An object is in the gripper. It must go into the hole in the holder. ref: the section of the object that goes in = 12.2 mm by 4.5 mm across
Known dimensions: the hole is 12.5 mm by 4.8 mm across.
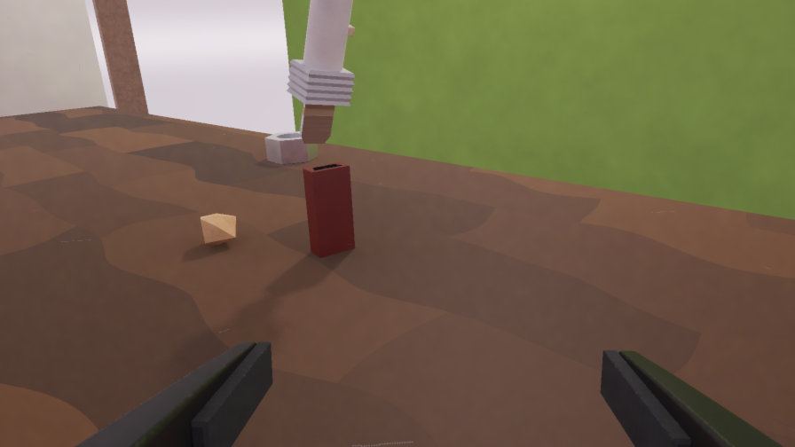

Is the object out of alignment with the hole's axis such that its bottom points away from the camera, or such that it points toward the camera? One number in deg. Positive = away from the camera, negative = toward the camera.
8.3

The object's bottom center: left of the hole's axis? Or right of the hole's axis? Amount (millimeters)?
Left, 4.5 mm

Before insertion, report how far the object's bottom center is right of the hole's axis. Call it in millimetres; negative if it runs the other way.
-4.5

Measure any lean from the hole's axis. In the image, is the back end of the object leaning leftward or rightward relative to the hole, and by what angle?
Rightward, 12.4°

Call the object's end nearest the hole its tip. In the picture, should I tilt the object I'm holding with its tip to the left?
No
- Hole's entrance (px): (326, 166)
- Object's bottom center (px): (312, 142)
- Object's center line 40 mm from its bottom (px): (327, 34)
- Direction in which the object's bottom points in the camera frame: [-0.20, 0.88, 0.43]
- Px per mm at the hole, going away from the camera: 0.6
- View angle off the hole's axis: 76.6°
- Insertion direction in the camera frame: [0.03, 0.94, 0.34]
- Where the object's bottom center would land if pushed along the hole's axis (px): (314, 167)
